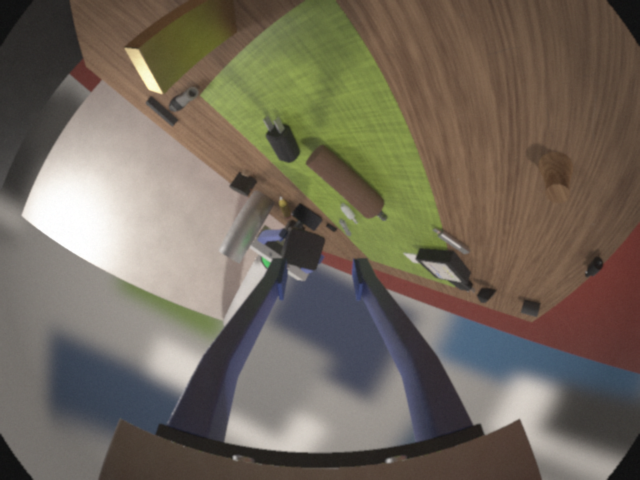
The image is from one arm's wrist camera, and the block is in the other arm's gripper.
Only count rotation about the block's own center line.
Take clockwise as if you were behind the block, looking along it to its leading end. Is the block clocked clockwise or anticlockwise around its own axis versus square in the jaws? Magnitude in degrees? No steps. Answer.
clockwise, 18.6 deg

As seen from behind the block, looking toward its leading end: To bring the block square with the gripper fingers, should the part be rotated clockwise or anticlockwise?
anticlockwise

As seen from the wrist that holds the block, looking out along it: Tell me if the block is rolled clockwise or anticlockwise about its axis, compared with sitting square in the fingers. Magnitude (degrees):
clockwise, 18.6 deg

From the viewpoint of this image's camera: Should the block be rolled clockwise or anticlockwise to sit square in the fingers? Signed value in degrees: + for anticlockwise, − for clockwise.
-18.6
